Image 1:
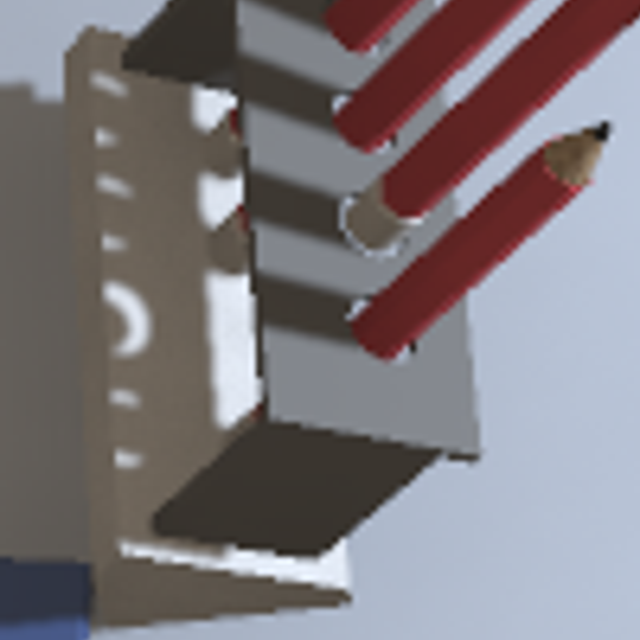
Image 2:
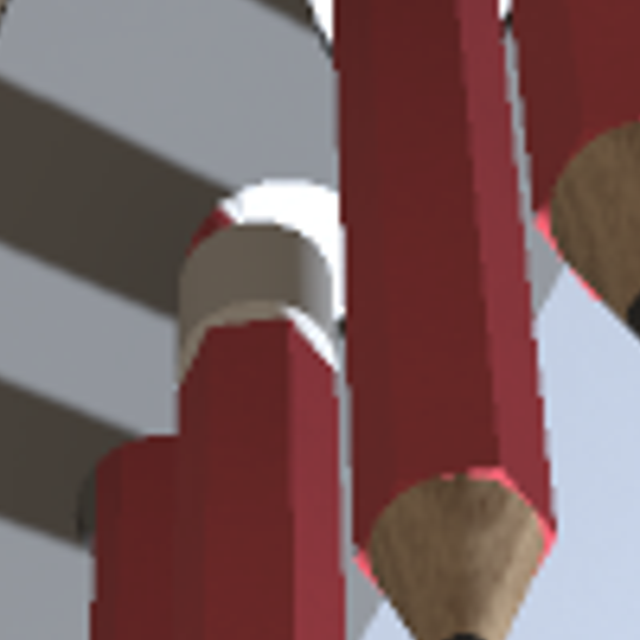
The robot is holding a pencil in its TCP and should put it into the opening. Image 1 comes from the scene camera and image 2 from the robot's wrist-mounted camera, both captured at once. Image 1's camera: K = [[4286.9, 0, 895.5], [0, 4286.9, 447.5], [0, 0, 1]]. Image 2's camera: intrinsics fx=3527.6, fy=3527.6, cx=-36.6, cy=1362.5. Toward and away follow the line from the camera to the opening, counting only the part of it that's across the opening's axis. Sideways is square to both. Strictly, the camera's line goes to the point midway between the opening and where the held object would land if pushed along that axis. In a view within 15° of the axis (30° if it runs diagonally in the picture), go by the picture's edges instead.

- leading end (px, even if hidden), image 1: [368, 228]
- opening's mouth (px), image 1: [374, 224]
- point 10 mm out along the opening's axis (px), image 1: [408, 192]
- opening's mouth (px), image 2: [283, 271]
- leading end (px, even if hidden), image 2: [255, 282]
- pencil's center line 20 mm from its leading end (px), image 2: [257, 480]
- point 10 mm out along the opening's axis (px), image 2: [285, 367]
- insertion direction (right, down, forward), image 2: [0.05, -0.73, 0.68]
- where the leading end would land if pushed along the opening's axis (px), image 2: [255, 281]
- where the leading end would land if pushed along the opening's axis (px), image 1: [367, 229]

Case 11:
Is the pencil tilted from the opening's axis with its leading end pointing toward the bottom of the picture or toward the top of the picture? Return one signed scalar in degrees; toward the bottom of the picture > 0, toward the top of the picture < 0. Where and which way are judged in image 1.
0.0

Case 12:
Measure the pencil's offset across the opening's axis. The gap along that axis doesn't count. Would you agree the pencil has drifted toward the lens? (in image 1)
Yes

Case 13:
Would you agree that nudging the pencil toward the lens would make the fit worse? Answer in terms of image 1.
Yes

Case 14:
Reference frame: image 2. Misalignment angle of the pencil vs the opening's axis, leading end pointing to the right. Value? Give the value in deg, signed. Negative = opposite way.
0.0
